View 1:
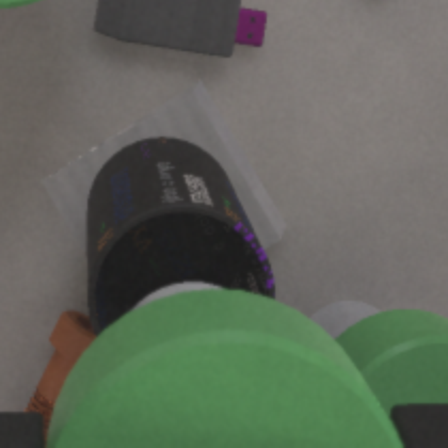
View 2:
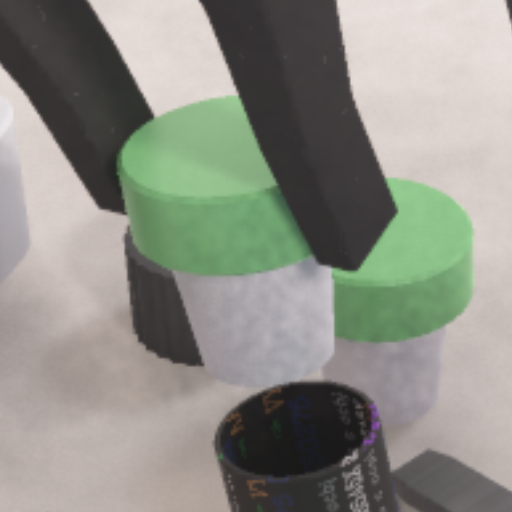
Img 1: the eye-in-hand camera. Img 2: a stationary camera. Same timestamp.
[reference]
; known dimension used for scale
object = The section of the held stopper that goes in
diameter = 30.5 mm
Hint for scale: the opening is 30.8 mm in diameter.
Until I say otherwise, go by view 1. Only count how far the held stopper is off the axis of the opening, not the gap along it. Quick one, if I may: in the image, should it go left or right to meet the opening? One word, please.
right
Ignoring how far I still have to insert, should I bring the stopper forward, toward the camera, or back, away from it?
I should bring it forward.
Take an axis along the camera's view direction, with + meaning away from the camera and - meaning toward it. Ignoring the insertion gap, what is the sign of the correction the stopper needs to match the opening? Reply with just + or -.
-
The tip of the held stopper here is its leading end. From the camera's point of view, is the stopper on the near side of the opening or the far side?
The far side.
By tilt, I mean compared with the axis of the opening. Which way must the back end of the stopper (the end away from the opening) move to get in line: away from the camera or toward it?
Away from the camera
